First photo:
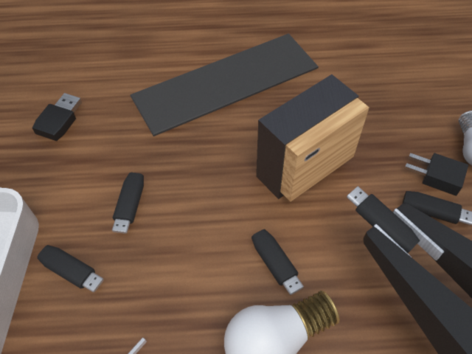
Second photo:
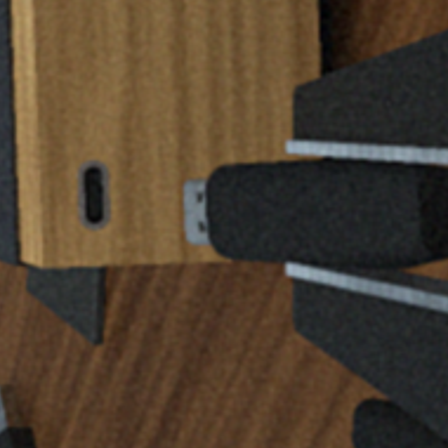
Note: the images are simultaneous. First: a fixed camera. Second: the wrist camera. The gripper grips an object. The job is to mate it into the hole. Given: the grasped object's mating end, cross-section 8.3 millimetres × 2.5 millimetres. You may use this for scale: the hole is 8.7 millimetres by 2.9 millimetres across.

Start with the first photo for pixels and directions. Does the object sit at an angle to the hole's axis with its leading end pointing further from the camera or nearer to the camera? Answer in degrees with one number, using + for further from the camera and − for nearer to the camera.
-8.7
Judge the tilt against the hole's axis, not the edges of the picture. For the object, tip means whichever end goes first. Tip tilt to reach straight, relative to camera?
8.7° away from the camera.
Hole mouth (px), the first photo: (312, 154)
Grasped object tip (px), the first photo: (352, 191)
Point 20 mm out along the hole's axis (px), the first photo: (341, 181)
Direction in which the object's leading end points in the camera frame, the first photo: [-0.68, -0.67, 0.30]
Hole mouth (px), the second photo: (93, 195)
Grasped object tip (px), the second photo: (192, 211)
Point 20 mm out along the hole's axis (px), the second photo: (162, 206)
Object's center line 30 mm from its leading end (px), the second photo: (387, 212)
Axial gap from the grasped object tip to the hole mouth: 27 mm
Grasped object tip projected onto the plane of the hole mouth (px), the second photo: (94, 194)
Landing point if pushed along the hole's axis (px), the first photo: (312, 154)
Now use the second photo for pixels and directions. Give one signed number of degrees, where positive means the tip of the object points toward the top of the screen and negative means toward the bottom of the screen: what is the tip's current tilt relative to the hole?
-6.2
